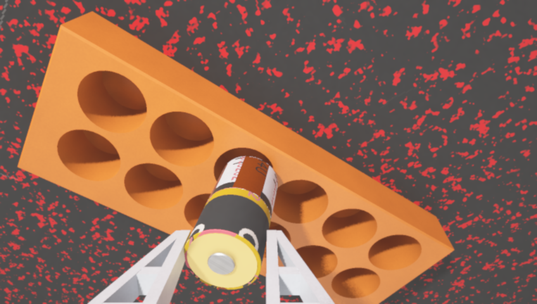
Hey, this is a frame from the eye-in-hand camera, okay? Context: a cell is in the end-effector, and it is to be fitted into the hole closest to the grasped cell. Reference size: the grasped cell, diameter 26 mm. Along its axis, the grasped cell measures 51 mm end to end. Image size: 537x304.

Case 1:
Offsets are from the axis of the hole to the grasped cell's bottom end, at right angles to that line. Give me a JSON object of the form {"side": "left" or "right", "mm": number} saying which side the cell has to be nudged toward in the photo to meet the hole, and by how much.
{"side": "left", "mm": 3.0}
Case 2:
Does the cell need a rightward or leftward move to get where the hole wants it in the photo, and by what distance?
Leftward, 3.0 mm
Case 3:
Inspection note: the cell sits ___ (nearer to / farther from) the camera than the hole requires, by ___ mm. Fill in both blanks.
Farther from, 1.4 mm
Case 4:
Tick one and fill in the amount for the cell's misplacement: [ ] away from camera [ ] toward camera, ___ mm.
Away from camera, 1.4 mm
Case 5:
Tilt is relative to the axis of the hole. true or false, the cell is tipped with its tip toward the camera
false
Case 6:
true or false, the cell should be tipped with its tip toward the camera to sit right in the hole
true
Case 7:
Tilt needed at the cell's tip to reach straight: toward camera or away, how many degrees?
Toward, 5°
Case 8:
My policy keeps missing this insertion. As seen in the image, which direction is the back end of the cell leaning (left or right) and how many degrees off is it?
Left, 7 degrees
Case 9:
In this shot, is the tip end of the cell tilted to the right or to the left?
It's tilted to the right.
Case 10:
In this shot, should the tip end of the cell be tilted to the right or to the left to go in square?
It should be tilted to the left.
